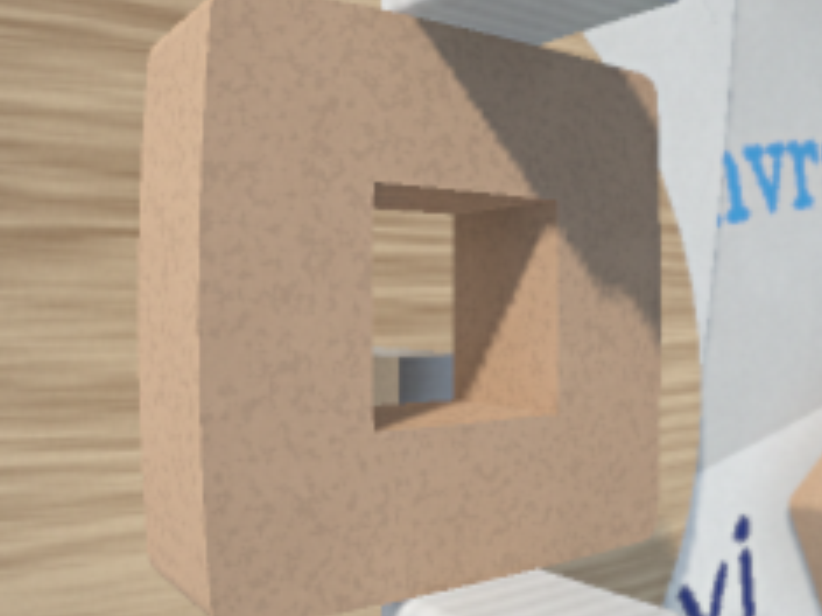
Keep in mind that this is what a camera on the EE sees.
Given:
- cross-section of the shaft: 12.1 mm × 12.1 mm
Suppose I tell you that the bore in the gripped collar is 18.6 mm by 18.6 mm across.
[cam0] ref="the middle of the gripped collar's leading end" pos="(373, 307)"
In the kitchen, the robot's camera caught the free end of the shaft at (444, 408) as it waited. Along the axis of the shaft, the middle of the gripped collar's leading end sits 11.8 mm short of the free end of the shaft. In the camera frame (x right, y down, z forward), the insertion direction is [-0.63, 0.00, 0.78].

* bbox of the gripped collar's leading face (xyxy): [149, 35, 552, 579]
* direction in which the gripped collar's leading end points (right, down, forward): [-0.65, 0.00, 0.76]
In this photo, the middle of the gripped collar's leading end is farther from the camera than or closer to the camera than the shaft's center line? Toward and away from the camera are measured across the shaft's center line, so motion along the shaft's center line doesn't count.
closer
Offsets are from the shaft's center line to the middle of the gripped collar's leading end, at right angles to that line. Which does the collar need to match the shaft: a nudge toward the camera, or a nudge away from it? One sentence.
It needs a nudge away from the camera.
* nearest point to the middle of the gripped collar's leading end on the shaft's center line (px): (507, 418)
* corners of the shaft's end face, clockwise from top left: (399, 357), (486, 354), (486, 454), (400, 464)
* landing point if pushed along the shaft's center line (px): (318, 307)
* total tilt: 1°
